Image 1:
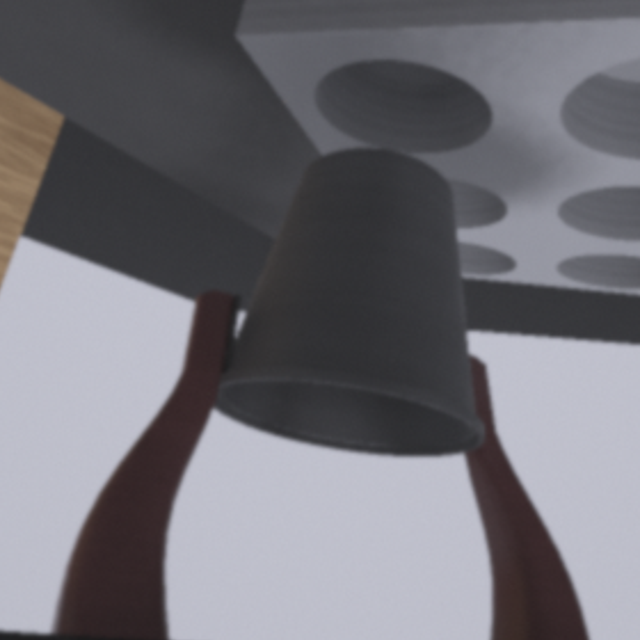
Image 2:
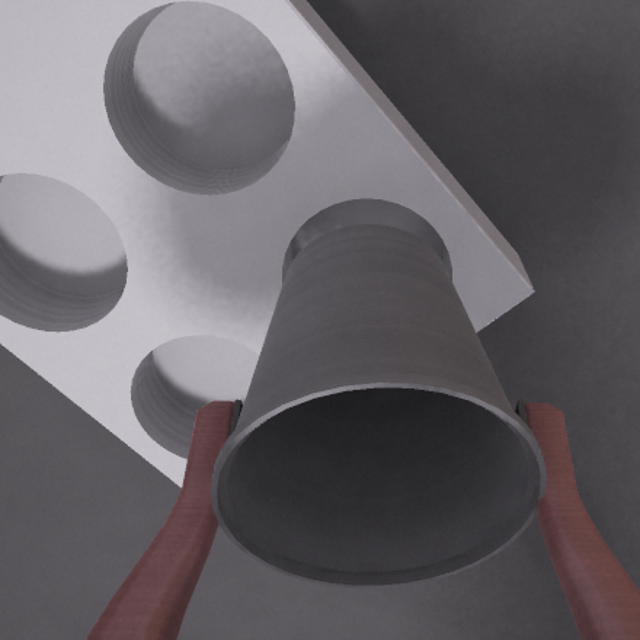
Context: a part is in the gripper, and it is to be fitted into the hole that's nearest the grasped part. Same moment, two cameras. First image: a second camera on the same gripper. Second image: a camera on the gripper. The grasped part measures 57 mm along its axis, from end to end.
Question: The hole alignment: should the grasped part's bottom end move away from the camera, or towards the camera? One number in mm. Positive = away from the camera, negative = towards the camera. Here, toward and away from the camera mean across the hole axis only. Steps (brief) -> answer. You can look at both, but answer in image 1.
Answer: Image 1: leading end at (375, 196), hole at (401, 112)
Image 2: leading end at (366, 293), hole at (367, 279)
Let g be the gap along the axis, d the offset away from image 1's camera, and s the offset to the right in image 1
s ≈ -2.6 mm
In image 1 it looks 21.3 mm out along the axis: 0.87 g + 0.49 d = 21.3
In image 2 it looks 3.2 mm out along the axis: 0.43 g - 0.83 d + 0.37 s = 3.2
Solving: g = 21.1 mm, d = 5.9 mm
Final answer: -5.9
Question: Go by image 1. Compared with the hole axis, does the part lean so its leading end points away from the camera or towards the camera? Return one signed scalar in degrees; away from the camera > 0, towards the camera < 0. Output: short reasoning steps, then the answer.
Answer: If it were straight, the part would be seen about 69° from end-on
It's seen about 56° from end-on
Its back end leans 69 - 56 = 13° towards the camera, so its leading end points away from the camera
Final answer: 13
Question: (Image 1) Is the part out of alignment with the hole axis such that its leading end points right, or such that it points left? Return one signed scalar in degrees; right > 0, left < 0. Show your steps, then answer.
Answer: Leading end at (375, 196)
50 mm back along its center line: (347, 392)
If it were straight, that would be at (338, 398)
The difference has a component of 7.6 px right
At about 4.59 px/mm, that's 7.6 / 4.59 = 1.7 mm
Its back end leans asin(1.7 / 50) = 2° that way, so its leading end points left
Final answer: -2
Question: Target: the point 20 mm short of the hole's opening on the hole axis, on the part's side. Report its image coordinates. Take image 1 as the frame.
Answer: (388, 184)
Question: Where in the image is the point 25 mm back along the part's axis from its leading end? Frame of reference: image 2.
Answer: (371, 369)
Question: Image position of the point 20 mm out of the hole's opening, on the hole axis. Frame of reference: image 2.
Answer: (366, 315)
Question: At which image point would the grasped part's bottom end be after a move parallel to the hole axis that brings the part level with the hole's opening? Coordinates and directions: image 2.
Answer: (367, 257)
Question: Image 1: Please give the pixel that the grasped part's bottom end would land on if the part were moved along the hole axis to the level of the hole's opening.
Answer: (389, 121)
